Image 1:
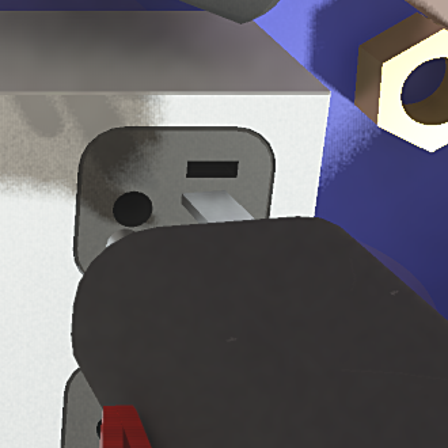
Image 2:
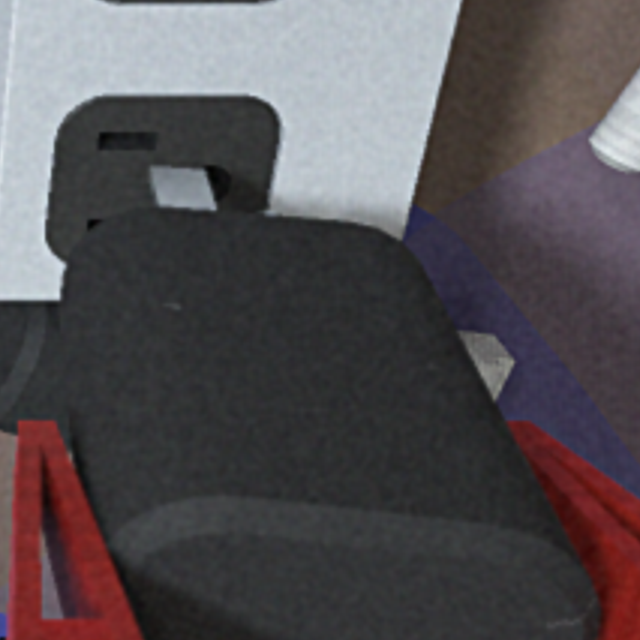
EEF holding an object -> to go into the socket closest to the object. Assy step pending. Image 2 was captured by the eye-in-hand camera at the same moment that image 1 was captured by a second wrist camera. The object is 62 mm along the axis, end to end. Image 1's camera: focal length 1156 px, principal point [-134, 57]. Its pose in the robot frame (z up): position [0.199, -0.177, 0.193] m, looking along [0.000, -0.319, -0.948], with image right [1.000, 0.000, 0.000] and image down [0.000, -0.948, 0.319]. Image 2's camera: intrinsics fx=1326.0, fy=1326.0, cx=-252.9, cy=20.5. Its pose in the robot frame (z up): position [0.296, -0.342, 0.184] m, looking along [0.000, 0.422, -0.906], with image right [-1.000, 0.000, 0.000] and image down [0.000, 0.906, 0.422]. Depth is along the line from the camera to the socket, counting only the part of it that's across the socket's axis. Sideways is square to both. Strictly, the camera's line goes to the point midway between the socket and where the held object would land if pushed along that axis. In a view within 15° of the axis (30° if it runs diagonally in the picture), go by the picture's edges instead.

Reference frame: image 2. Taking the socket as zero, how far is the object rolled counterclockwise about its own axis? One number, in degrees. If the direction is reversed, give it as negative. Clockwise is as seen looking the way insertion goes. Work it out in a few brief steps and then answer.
Across its tip, its midline runs from [142, 215] to [283, 226]
Matched to the socket, that would run from [142, 215] to [283, 226]
So it's rolled about 0°
Answer: 0
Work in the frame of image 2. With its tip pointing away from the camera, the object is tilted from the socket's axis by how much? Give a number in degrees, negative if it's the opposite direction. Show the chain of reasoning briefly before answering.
If it were straight, the object would be seen about 38° from end-on
It's seen about 33° from end-on
Its back end leans 38 - 33 = 5° toward the camera, so its tip points away from the camera
Answer: 5
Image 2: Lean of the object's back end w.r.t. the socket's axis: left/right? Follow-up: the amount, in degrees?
Left, 7 degrees
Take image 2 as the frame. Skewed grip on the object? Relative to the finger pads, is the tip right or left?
Right
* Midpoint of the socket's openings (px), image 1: [173, 209]
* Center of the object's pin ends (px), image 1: [162, 239]
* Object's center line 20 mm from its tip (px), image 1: [226, 317]
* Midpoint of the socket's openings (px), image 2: [162, 184]
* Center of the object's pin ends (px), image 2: [212, 221]
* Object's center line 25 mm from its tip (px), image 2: [251, 350]
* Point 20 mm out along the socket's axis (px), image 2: [212, 279]
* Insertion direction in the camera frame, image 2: [0.00, -0.42, 0.91]
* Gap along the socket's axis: 8.7 mm
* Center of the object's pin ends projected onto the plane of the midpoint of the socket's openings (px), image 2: [190, 182]
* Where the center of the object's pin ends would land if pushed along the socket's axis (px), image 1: [148, 211]
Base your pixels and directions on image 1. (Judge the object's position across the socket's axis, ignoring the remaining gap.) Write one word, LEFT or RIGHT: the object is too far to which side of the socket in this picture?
LEFT
